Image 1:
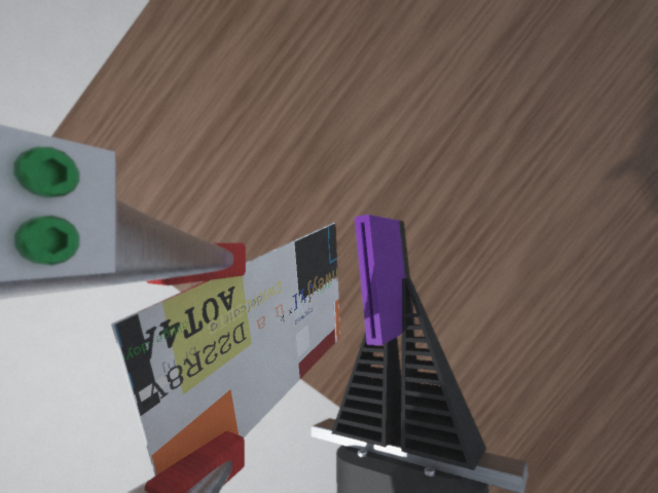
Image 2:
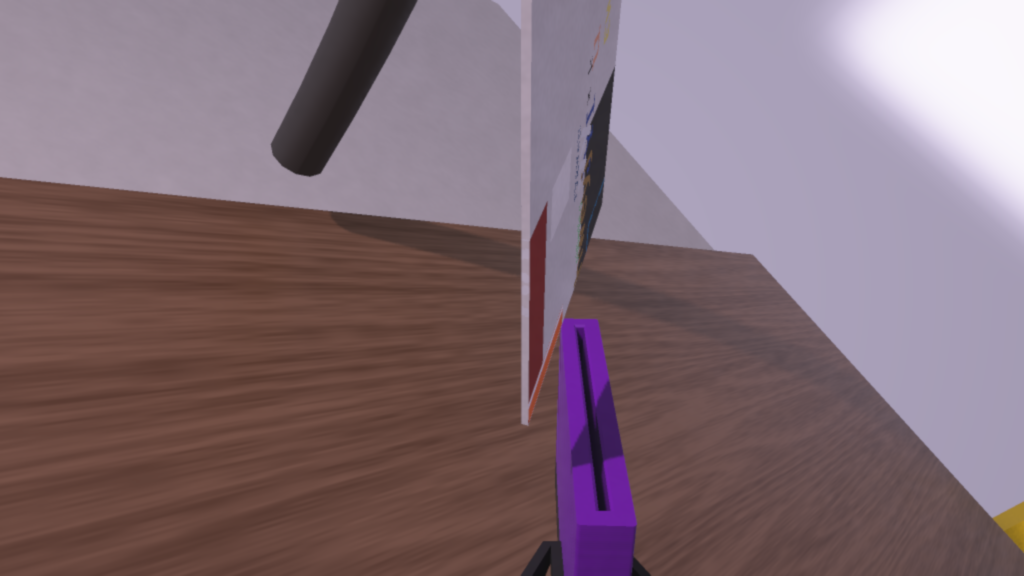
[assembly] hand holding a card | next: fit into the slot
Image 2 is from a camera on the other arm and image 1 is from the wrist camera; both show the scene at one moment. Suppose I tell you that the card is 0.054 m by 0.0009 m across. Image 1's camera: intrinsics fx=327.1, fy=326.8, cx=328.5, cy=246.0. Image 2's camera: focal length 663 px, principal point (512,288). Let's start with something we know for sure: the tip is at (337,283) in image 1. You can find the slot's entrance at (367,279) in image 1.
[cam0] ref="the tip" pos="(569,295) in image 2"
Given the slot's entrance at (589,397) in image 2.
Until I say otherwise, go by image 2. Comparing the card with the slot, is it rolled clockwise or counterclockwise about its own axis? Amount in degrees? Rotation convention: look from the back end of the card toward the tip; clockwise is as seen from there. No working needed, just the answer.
15° clockwise

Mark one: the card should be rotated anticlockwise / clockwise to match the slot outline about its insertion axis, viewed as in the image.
anticlockwise

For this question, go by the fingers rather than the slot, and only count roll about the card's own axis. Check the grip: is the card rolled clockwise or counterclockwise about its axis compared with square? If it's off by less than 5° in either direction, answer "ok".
clockwise

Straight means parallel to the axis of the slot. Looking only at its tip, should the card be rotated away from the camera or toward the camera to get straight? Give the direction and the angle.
Toward the camera, 17°
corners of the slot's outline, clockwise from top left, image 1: (360,224), (363,223), (375,336), (372,336)
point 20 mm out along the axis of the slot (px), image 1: (345,282)
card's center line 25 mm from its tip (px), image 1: (303,309)
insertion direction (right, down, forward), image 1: [0.57, 0.01, 0.82]
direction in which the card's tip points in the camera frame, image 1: [0.52, -0.29, 0.80]
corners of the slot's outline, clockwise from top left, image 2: (576,327), (584,327), (610,505), (598,504)
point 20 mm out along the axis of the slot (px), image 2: (596,293)
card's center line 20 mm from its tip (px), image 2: (575,192)
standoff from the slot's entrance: 20 mm
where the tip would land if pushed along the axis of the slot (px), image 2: (564,397)
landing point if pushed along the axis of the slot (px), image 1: (359,279)
